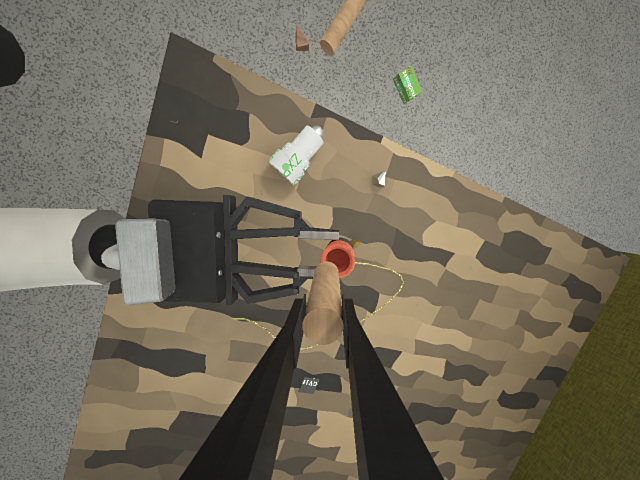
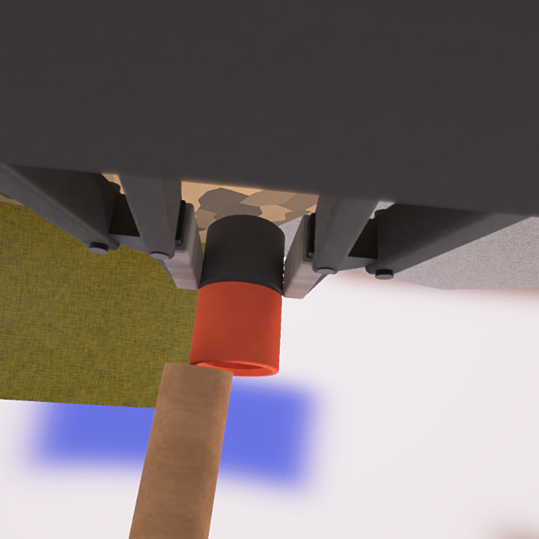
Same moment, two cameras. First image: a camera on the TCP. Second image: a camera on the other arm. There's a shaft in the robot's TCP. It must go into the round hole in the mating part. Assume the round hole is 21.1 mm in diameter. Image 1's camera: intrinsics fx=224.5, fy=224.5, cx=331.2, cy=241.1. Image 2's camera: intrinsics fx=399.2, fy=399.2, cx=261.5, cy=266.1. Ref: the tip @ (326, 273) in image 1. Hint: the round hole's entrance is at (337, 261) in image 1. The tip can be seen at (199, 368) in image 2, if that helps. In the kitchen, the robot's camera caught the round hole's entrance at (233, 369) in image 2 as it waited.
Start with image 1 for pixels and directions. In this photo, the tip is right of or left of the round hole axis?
Left
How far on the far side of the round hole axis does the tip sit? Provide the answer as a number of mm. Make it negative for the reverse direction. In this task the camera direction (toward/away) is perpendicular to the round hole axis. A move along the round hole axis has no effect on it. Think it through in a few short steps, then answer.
Image 1: tip at (326, 273), round hole at (337, 261)
Image 2: tip at (199, 368), round hole at (233, 369)
Let g be the gap along the axis, d the offset away from image 1's camera, and s the offset to the right in image 1
s ≈ -5.6 mm
In image 1 it looks 12.0 mm out along the axis: 0.23 g + 0.97 d + 0.06 s = 12.0
In image 2 it looks 0.4 mm out along the axis: 0.99 g - 0.04 d + 0.15 s = 0.4
Solving: g = 1.7 mm, d = 12.3 mm
Final answer: +12.3
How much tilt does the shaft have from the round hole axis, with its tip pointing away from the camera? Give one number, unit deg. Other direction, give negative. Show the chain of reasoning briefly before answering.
If it were straight, the shaft would be seen about 17° from end-on
It's seen about 20° from end-on
Its back end leans 20 - 17 = 3° away from the camera, so its tip points towards the camera
Final answer: -3
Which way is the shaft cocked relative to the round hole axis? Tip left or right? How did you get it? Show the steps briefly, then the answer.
Tip at (326, 273)
50 mm back along its center line: (324, 300)
If it were straight, that would be at (317, 295)
The difference has a component of 8.0 px right
At about 1.62 px/mm, that's 8.0 / 1.62 = 4.9 mm
Its back end leans asin(4.9 / 50) = 6° that way, so its tip points left
Final answer: Left
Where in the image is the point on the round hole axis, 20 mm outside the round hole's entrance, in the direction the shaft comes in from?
(335, 267)
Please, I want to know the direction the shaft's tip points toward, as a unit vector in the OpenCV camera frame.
[0.00, -0.20, 0.98]
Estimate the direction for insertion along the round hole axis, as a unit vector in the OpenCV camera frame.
[0.08, -0.14, 0.99]
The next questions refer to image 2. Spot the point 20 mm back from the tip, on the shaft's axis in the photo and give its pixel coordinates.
(186, 440)
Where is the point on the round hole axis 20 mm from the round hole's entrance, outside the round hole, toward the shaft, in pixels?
(227, 437)
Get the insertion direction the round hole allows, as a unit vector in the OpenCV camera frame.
[0.06, -0.91, 0.40]
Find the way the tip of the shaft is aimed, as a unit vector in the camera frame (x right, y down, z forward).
[0.13, -0.94, 0.33]
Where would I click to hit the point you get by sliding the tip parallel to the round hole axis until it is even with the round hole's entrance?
(200, 362)
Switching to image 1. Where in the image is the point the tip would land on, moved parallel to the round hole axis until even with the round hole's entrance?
(326, 272)
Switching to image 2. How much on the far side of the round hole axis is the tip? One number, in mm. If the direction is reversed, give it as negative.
-8.3
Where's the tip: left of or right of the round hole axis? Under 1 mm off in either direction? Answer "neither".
Left
